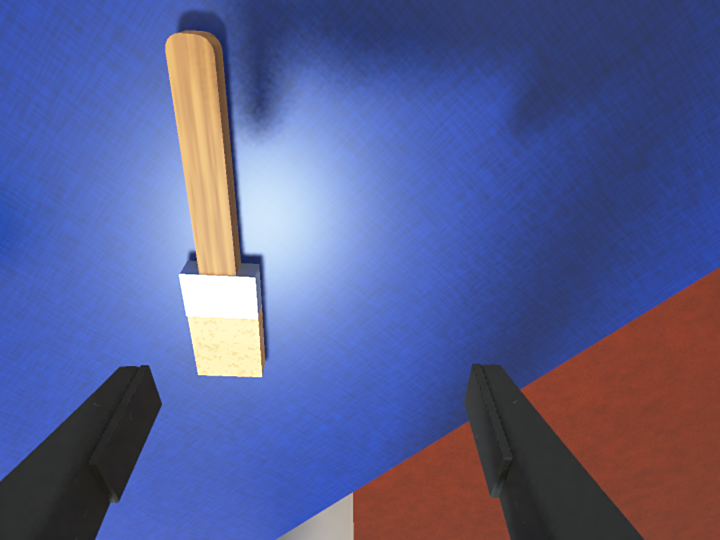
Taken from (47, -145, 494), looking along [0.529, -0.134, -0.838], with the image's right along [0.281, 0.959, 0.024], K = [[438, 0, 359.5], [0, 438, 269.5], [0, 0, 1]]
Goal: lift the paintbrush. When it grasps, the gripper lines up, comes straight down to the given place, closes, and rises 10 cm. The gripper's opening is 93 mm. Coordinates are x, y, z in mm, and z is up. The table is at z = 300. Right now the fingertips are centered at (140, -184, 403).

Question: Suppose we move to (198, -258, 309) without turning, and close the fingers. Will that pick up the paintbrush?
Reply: Yes.

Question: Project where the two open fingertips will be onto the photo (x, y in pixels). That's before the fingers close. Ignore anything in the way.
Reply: (155, 353) and (318, 353)

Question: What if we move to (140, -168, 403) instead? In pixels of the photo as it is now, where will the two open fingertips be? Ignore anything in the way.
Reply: (206, 372) and (521, 371)

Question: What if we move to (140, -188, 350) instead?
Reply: (198, 284) and (429, 284)

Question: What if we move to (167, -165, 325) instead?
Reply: (284, 289) and (480, 289)

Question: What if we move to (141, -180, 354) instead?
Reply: (215, 289) and (451, 289)
